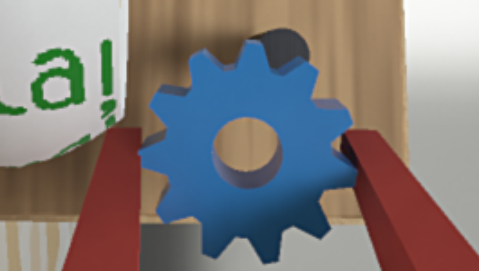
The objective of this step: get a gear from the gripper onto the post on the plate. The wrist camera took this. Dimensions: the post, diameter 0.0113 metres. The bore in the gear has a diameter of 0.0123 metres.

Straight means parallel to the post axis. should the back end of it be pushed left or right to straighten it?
right

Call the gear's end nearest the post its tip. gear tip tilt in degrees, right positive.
5.1

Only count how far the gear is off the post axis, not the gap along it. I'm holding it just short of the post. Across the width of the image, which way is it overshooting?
To the left.

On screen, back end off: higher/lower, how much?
Lower, 4.2°

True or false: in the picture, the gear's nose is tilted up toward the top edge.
True

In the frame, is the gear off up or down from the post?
down
